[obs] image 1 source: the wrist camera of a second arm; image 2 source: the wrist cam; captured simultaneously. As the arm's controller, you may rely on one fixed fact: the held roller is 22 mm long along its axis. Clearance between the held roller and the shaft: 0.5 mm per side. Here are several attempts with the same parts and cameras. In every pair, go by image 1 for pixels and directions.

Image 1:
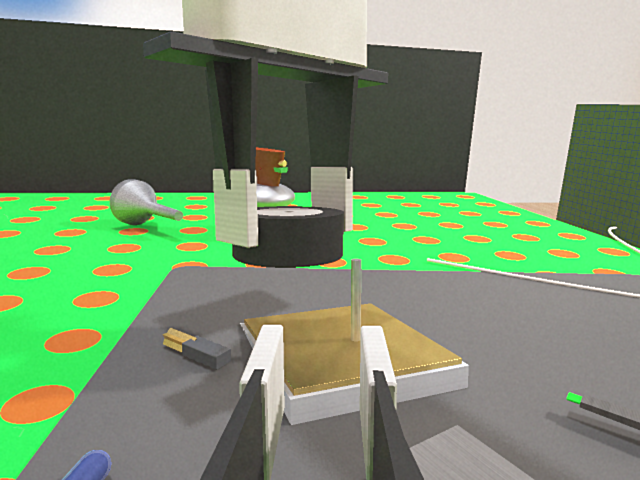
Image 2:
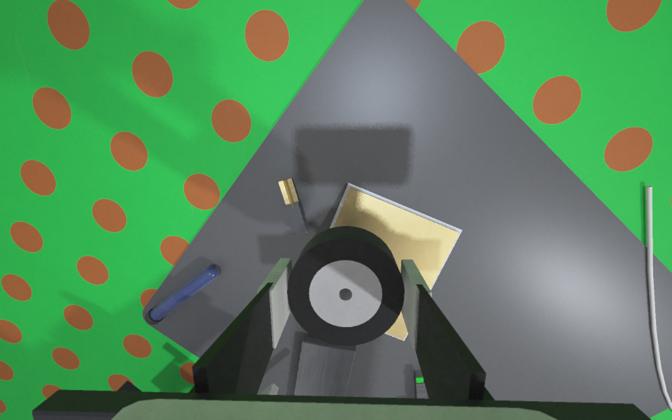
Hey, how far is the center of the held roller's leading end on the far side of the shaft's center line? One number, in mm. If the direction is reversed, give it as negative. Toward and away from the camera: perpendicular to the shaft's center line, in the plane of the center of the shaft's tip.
0.1

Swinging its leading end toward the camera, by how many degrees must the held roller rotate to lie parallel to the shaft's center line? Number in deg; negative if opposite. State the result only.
0

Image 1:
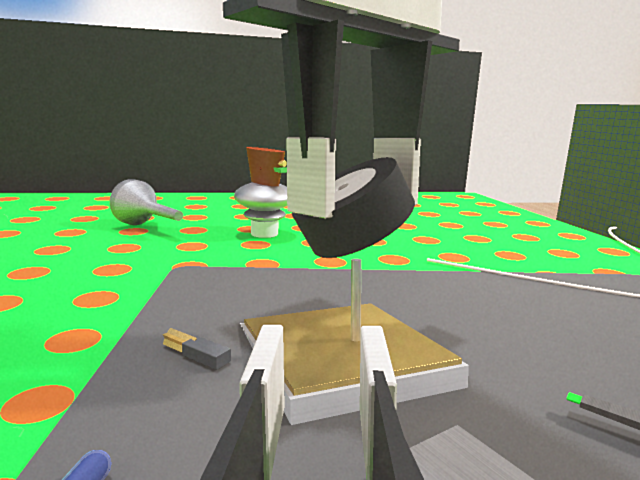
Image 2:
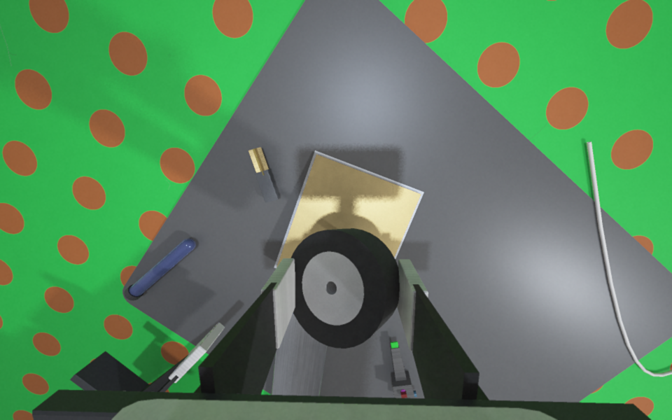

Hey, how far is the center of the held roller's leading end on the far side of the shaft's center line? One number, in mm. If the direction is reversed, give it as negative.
-2.4

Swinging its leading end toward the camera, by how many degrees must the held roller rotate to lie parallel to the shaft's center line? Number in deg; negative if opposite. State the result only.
15

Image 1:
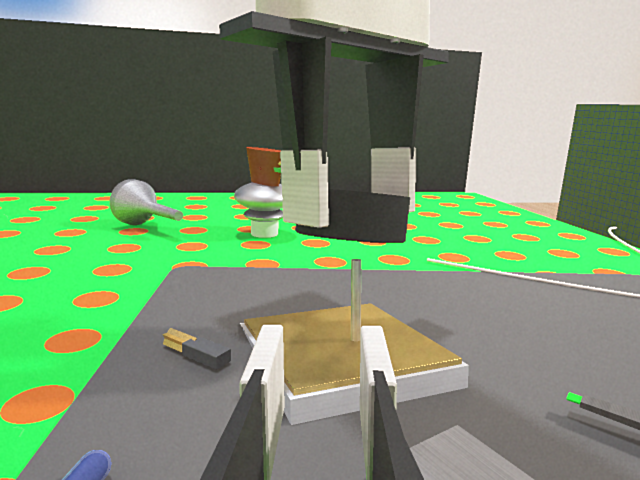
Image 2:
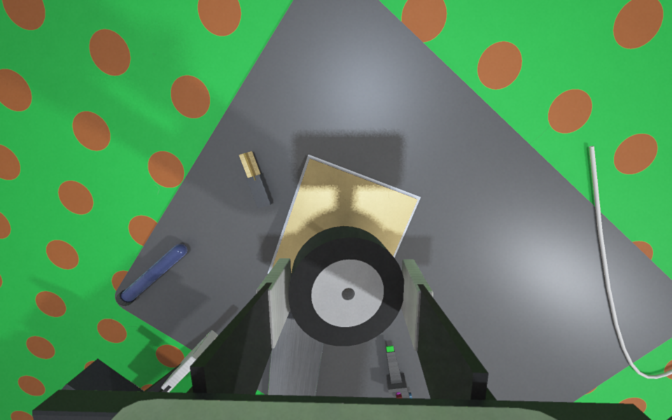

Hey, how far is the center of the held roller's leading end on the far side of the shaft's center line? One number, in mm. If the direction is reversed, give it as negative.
1.3

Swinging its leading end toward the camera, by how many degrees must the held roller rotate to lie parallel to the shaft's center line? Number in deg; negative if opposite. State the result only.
-6
